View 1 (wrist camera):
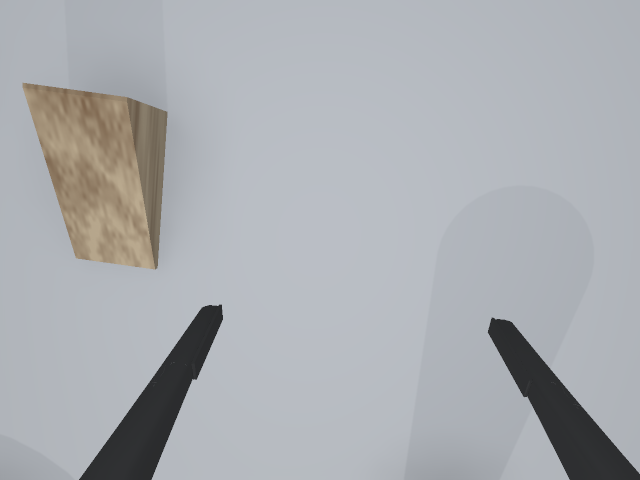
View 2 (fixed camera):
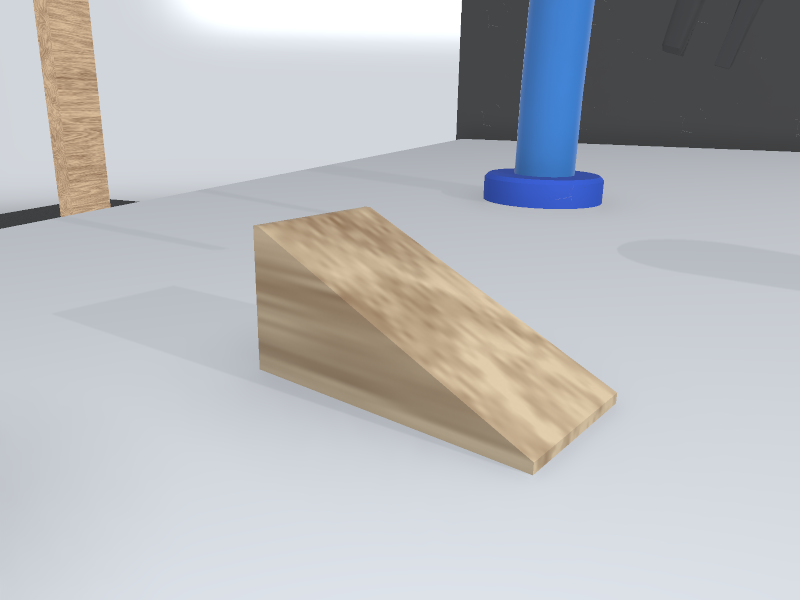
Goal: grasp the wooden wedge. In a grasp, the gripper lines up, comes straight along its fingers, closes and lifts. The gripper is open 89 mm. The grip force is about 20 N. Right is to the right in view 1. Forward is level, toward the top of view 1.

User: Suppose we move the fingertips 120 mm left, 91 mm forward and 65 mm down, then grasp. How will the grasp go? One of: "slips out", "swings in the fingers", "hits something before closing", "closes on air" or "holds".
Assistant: slips out

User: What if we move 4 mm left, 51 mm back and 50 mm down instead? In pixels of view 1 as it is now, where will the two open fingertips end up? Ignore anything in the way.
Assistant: (247, 376) and (431, 386)

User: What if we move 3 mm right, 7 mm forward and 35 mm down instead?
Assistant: (250, 267) and (463, 277)

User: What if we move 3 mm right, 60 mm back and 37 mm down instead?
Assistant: (258, 407) and (453, 418)

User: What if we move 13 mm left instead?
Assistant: (183, 311) and (449, 324)

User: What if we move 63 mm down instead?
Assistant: (257, 266) and (437, 274)

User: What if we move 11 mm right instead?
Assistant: (255, 312) and (522, 325)

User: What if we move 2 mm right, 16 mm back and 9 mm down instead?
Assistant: (236, 345) and (481, 357)

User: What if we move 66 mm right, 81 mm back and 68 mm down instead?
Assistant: (385, 411) and (551, 420)
